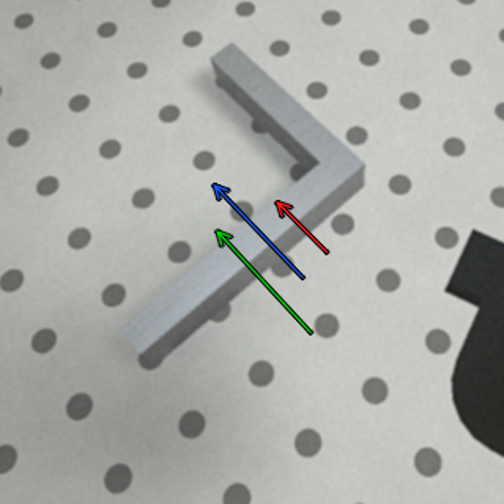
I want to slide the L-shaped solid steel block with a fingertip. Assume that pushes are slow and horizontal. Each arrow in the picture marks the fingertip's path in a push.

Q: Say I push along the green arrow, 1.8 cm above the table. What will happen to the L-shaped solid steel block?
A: It slides, and turns clockwise by about 20° (seen from above).
